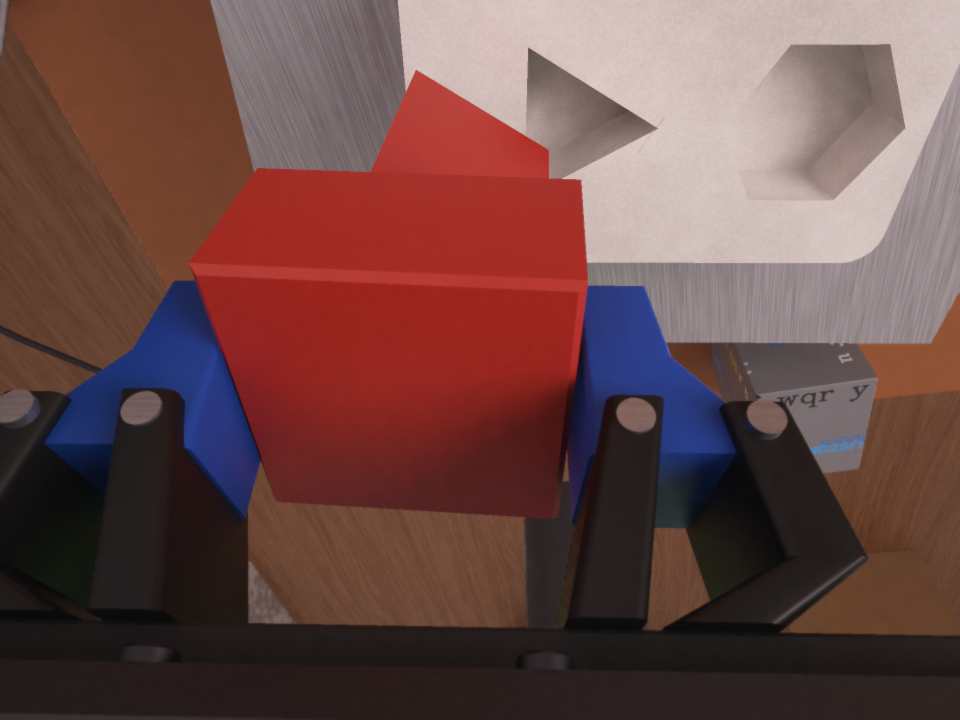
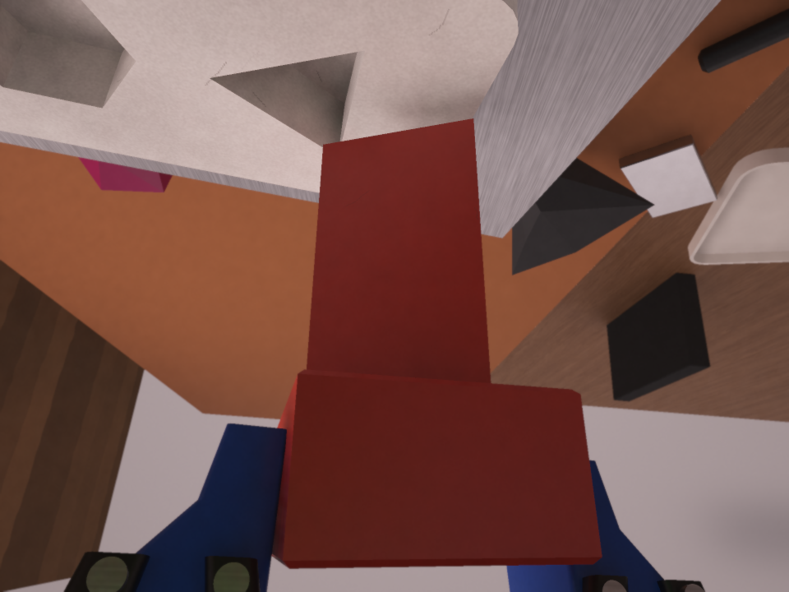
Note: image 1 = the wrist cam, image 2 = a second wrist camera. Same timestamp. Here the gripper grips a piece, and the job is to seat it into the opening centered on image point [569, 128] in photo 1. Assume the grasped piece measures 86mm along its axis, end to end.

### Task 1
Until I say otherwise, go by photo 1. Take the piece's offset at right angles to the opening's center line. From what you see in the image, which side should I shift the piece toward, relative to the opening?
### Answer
The right

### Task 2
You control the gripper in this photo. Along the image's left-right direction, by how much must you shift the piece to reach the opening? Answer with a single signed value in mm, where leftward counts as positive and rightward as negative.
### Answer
-26 mm

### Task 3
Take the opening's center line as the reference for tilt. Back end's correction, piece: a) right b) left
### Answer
a
